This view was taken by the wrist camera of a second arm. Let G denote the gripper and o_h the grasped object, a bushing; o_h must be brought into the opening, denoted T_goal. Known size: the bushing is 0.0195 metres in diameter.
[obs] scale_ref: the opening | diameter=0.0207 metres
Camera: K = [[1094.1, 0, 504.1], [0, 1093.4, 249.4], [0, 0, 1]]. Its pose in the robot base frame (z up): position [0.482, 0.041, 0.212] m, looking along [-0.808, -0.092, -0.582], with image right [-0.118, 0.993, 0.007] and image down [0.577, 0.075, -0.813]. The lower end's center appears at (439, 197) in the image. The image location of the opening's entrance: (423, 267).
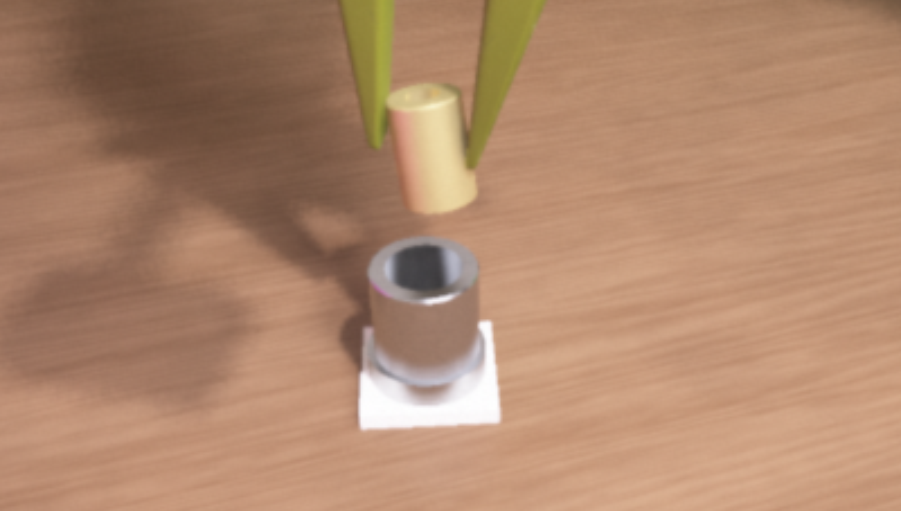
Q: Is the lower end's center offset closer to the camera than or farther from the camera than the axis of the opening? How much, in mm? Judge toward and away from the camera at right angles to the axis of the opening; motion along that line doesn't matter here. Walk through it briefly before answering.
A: Lower end at (439, 197), opening at (423, 267)
Gap along the axis ≈ 17.9 mm
Pushed straight in, it lands at (441, 253)
Its miss has a component of 13.2 px farther from the camera
Scale that way ≈ 2.21 px/mm
Offset = 13.2 / 2.21 = 6.0 mm
Answer: 6.0 mm farther
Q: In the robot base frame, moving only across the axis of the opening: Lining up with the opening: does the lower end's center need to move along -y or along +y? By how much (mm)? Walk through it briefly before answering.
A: Move right ≈ -4.9 mm, along [-0.19, 0.98, 0.00]
Move farther from the camera ≈ -6.0 mm, along [-0.98, -0.19, 0.00]
y: -4.9 × 0.98 + -6.0 × -0.19 = -3.7 mm
Answer: 3.7 mm -y
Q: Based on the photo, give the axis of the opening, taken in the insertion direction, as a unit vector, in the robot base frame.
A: [0.00, 0.00, -1.00]
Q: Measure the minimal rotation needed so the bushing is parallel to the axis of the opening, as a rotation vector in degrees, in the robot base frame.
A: [-9, 8, 0]
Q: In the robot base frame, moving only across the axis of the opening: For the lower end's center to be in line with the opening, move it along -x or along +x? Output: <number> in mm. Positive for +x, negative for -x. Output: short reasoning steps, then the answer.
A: Move right ≈ -4.9 mm, along [-0.19, 0.98, 0.00]
Move farther from the camera ≈ -6.0 mm, along [-0.98, -0.19, 0.00]
x: -4.9 × -0.19 + -6.0 × -0.98 = 6.8 mm
Answer: 6.8
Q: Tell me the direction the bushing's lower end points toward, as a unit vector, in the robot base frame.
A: [0.14, 0.15, -0.98]
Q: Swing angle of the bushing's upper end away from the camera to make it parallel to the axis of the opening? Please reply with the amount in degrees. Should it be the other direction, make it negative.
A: -10
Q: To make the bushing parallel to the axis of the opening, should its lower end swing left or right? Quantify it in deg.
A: 7° left
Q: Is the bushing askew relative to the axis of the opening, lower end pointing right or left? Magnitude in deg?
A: 7° right
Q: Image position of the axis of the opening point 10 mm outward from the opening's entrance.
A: (422, 236)
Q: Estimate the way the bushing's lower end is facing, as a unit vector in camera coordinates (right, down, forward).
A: [0.13, 0.89, 0.44]
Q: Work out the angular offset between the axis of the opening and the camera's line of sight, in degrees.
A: 54
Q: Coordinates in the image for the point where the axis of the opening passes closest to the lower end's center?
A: (421, 210)
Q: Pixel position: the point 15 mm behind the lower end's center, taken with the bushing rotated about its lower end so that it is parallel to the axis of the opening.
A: (438, 147)
